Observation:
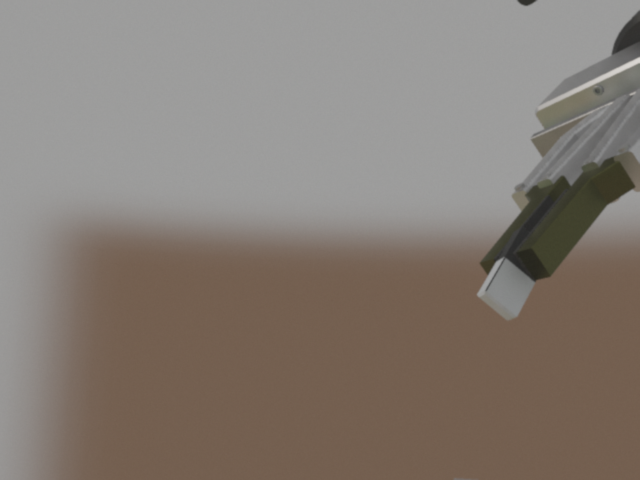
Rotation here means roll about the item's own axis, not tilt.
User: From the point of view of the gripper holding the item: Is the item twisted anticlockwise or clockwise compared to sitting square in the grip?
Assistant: Clockwise
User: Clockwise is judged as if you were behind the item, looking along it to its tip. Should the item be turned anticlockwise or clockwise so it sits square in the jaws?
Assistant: Anticlockwise
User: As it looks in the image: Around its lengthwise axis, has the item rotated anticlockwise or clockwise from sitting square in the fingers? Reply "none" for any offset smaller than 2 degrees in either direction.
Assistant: Anticlockwise
